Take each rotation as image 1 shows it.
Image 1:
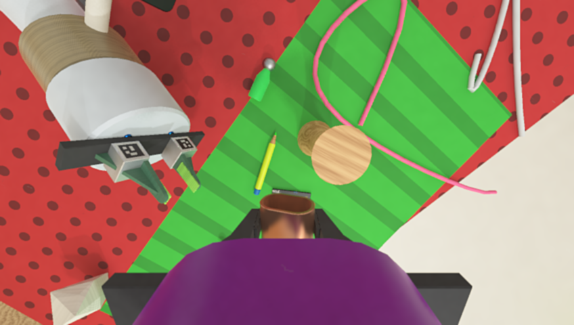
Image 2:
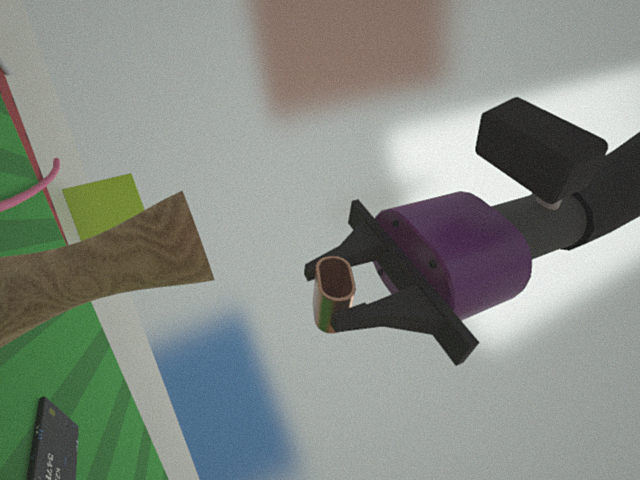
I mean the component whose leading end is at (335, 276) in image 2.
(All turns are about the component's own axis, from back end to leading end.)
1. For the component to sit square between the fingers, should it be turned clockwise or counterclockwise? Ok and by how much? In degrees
counterclockwise, 19 deg
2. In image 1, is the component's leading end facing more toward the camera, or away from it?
toward
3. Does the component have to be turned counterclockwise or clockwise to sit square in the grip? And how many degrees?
counterclockwise, 19 deg
